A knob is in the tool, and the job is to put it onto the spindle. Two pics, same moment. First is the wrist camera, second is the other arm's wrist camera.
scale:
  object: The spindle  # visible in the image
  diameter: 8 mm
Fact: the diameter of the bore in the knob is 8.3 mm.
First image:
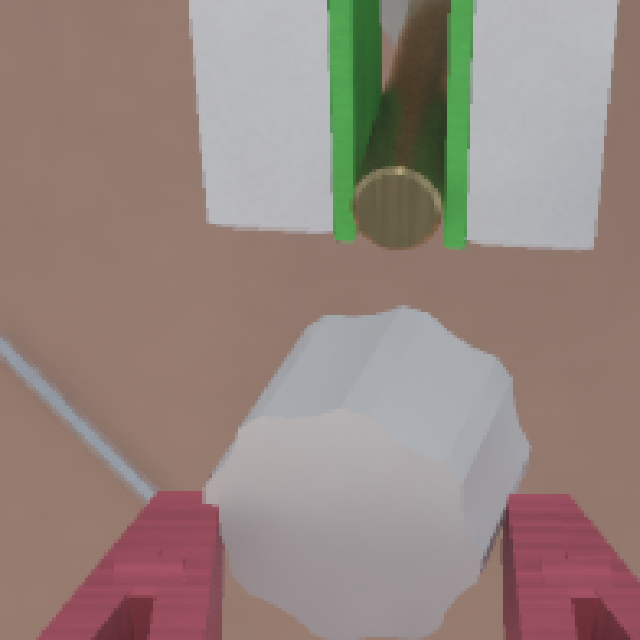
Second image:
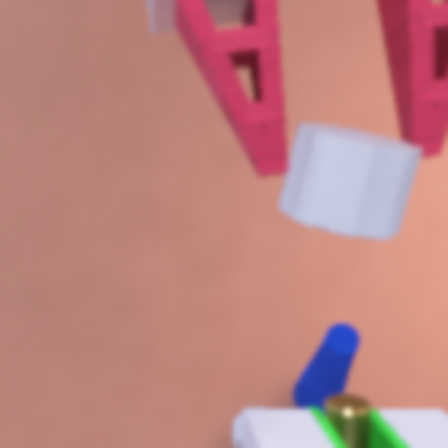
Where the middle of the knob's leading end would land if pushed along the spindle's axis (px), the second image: [324, 398]

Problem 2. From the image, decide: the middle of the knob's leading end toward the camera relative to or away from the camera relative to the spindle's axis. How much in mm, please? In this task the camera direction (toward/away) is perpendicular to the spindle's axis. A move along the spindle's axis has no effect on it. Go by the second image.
Away, 0.4 mm
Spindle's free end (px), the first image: [396, 211]
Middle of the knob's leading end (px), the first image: [400, 422]

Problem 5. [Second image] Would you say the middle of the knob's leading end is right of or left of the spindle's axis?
Left

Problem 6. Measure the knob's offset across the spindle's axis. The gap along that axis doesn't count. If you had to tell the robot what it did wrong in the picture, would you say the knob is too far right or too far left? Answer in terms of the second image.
I'd say it's too far left.
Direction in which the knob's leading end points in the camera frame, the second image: [-0.18, 0.94, 0.29]
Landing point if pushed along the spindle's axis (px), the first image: [439, 228]
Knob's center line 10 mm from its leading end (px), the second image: [352, 163]
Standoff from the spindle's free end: 31.6 mm
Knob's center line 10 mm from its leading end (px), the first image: [360, 496]
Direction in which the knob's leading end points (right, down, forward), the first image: [0.28, -0.59, 0.75]
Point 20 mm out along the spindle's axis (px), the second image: [357, 292]
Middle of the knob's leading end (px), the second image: [337, 222]

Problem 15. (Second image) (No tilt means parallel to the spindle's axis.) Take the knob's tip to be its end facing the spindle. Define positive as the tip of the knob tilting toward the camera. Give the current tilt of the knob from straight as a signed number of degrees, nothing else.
3
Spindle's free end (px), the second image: [348, 402]

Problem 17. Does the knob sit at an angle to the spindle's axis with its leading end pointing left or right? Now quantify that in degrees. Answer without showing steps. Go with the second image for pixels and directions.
Left, 10°

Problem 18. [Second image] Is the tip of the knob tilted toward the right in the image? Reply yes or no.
no
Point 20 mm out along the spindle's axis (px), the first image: [368, 325]
